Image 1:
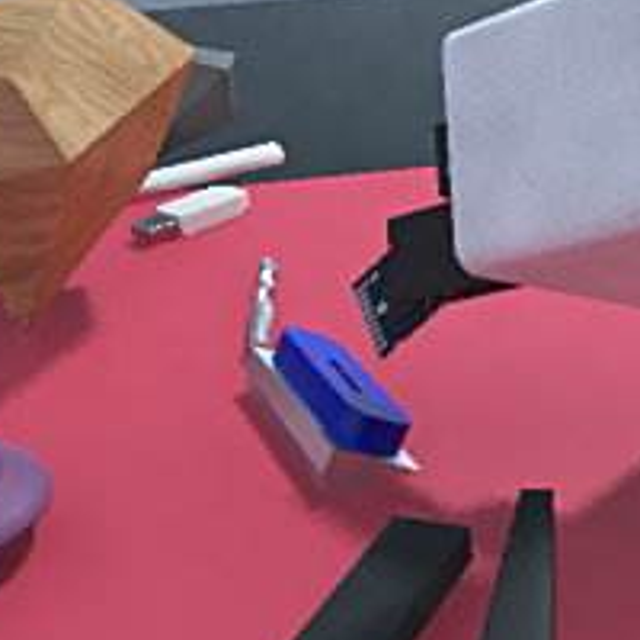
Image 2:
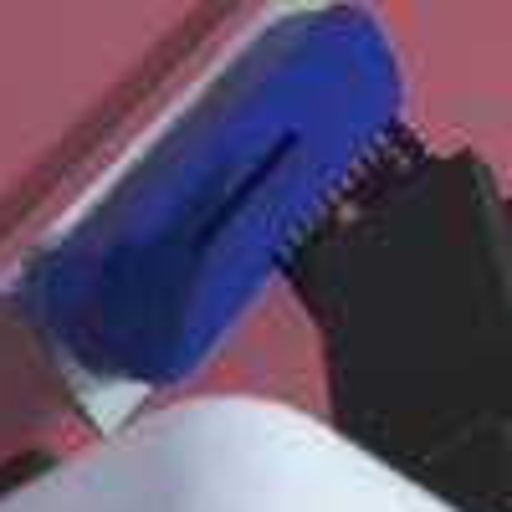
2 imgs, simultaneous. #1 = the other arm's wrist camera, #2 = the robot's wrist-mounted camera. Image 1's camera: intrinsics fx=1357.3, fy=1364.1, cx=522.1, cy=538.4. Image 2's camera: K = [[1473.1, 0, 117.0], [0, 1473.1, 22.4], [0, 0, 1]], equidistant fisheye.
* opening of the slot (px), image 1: [344, 375]
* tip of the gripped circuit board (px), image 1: [367, 321]
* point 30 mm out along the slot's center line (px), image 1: [388, 264]
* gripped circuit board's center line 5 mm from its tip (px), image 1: [379, 310]
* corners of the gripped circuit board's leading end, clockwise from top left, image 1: [351, 285], [356, 285], [384, 358], [379, 358]
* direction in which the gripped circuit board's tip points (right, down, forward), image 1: [-0.65, 0.43, 0.62]
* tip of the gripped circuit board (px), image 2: [333, 188]
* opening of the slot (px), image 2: [248, 187]
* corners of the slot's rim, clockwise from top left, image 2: [292, 125], [301, 139], [200, 253], [191, 238]
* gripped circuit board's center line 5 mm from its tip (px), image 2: [349, 206]
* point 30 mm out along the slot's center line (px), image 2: [443, 176]
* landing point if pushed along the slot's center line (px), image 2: [241, 193]
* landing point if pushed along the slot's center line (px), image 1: [345, 376]
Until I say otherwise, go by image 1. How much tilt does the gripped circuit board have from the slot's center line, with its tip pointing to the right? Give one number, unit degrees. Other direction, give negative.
-20
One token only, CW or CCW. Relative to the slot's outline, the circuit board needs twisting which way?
CW
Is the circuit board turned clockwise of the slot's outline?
No.
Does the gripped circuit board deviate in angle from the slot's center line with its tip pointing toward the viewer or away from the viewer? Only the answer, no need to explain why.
away
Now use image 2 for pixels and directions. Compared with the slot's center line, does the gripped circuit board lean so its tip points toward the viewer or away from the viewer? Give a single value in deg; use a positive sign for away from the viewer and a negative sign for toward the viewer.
25
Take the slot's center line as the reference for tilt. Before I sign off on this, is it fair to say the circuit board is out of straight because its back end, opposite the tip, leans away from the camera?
No
